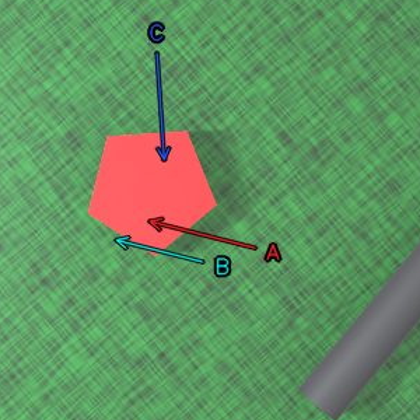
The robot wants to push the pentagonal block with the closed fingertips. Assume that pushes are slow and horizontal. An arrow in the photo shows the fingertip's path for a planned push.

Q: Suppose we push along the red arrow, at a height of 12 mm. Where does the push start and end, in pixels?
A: From [255, 248] to [150, 221]

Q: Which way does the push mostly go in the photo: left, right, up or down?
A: left

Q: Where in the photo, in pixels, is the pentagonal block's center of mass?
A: [149, 187]

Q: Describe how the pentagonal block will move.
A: It slides, and turns clockwise by about 25° (seen from above).
